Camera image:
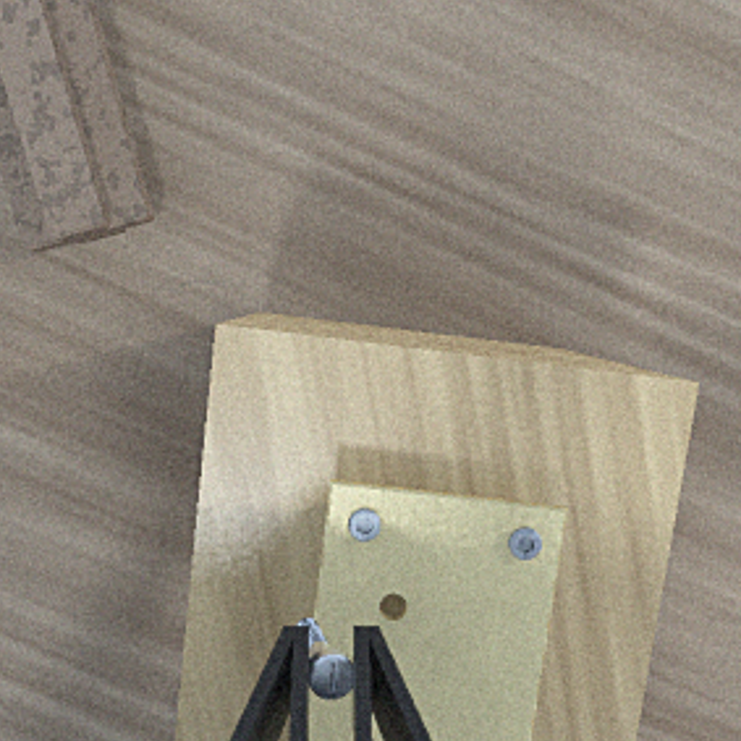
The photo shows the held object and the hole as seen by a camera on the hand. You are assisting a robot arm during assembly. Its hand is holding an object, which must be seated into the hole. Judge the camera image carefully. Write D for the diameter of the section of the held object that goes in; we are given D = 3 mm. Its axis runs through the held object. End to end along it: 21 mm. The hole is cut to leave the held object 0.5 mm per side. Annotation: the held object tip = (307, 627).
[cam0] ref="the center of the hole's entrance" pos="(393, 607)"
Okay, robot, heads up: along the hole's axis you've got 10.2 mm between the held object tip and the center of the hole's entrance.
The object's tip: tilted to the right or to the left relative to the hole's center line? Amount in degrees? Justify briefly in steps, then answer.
Tip at (307, 627)
20 mm back along its center line: (331, 675)
If it were straight, that would be at (303, 675)
The difference has a component of 27.9 px to the right
At about 8.44 px/mm, that's 27.9 / 8.44 = 3.3 mm
Its rear end leans asin(3.3 / 20) = 9° that way, so its tip points to the left
So: left, 9°
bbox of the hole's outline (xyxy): [379, 593, 407, 620]
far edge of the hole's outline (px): (394, 620)
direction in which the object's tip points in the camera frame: [-0.17, -0.19, 0.97]
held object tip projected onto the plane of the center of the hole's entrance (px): (308, 607)
